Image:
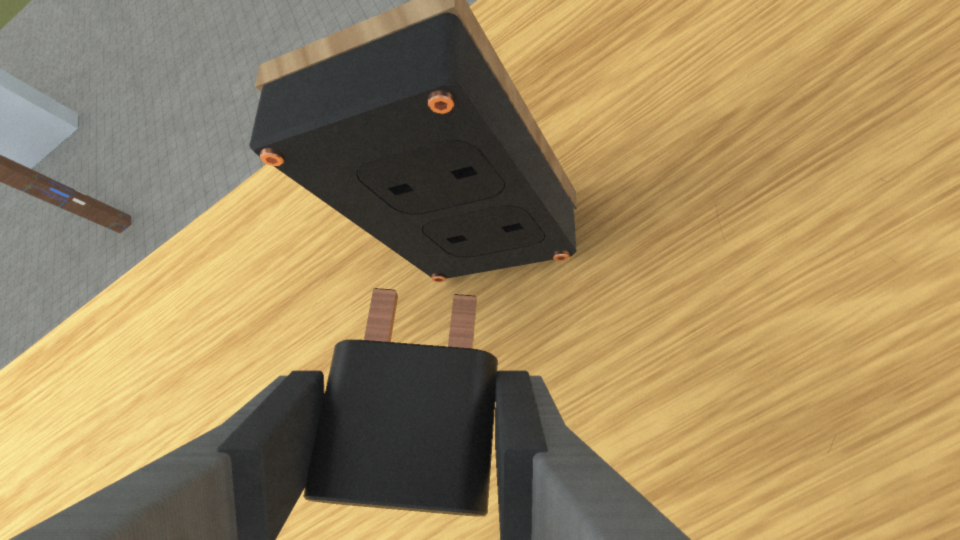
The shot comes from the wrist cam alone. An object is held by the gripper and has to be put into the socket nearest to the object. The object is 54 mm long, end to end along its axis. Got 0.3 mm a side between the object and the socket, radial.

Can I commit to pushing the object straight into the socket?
Not yet. Tilt the object's back end 4 degrees right and 2 degrees to the far side, pivoting on its tip. Roll it 25 degrees counterclockwise, as seen from its back end. Then slide it straight in.
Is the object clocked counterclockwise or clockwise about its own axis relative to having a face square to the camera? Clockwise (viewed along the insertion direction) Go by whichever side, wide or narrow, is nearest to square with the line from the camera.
Counterclockwise
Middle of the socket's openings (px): (431, 181)
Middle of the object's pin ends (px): (425, 294)
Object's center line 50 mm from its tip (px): (398, 489)
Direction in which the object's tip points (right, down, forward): [0.08, -0.89, 0.44]
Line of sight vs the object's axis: 67 degrees
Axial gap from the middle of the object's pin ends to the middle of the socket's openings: 36.4 mm
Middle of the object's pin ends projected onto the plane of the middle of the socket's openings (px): (431, 181)
